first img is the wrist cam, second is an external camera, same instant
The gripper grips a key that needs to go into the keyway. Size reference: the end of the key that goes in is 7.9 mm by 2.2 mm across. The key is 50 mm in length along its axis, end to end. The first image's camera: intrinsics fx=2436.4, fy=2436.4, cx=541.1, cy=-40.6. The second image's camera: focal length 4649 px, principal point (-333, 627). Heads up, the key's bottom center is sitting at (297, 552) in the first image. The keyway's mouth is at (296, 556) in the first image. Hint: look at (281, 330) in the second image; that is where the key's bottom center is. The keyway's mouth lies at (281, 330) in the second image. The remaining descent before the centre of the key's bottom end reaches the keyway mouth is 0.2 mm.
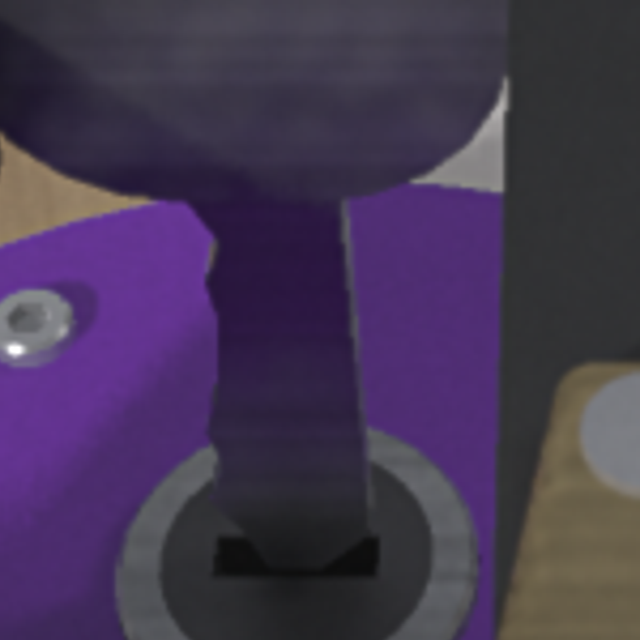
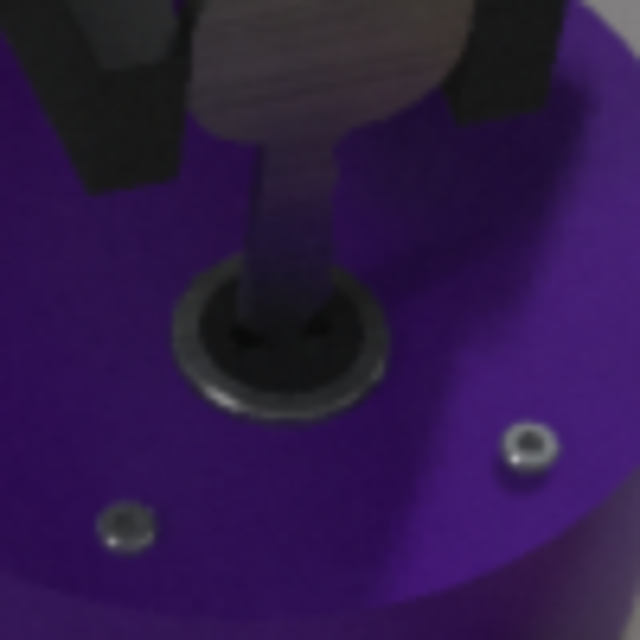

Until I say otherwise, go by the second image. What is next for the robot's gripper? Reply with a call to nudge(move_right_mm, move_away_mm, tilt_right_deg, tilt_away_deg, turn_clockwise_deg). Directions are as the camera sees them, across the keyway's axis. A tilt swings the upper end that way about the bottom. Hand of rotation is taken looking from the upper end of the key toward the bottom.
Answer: nudge(-0.1, 0.1, 0, 0, 0)
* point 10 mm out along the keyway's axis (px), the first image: (280, 429)
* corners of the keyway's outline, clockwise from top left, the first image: (217, 535), (380, 535), (377, 578), (211, 578)
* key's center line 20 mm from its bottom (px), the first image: (264, 284)
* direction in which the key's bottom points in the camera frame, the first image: [0.01, 0.77, 0.64]
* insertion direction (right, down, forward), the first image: [0.01, 0.77, 0.64]
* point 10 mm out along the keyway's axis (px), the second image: (292, 255)
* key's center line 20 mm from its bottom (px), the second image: (303, 176)
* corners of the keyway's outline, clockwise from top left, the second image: (228, 327), (323, 309), (333, 332), (238, 351)
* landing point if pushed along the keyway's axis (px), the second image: (281, 331)
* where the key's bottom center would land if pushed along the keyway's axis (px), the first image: (297, 554)
